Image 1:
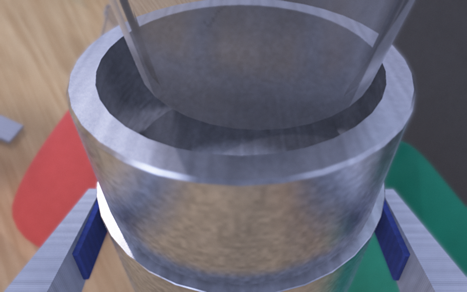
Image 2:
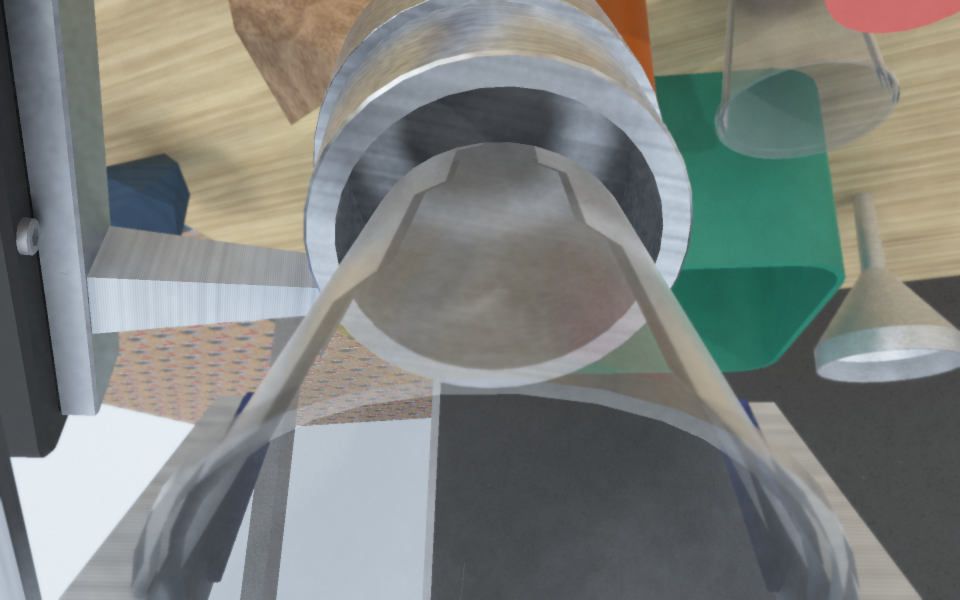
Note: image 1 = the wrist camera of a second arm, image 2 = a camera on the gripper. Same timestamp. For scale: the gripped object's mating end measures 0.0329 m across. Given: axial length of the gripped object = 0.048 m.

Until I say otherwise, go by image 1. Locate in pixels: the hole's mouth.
(240, 58)
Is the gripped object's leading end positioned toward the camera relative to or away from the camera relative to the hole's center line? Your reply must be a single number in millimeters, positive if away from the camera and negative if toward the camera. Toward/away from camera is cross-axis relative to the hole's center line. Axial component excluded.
0.3
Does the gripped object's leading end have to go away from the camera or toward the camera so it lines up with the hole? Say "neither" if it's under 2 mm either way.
neither
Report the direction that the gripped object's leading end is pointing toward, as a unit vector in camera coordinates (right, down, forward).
[0.01, 0.68, 0.74]
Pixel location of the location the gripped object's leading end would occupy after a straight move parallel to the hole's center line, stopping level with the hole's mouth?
(255, 57)
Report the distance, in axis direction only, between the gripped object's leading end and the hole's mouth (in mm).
1.4 mm
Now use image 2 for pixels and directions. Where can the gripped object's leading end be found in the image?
(499, 268)
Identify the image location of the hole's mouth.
(500, 246)
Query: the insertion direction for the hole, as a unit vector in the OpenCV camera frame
[-0.05, -0.59, 0.80]
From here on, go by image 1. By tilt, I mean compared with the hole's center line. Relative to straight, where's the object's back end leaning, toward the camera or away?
It's leaning toward the camera.
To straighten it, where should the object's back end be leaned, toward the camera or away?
It should be leaned away from the camera.
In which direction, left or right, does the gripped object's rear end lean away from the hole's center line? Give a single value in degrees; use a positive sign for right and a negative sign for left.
0
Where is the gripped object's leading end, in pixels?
(255, 48)
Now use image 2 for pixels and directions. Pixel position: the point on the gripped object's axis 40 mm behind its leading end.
(493, 540)
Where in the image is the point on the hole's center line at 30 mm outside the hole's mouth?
(523, 422)
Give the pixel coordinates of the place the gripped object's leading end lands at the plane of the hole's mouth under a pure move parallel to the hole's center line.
(498, 261)
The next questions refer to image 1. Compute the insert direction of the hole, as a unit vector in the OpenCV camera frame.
[0.01, 0.73, 0.68]
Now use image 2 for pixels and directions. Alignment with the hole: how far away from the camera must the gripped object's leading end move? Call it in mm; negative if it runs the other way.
-2.1
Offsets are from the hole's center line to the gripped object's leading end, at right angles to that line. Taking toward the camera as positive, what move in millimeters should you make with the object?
2.1 mm
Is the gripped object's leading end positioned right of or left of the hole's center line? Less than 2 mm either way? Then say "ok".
ok
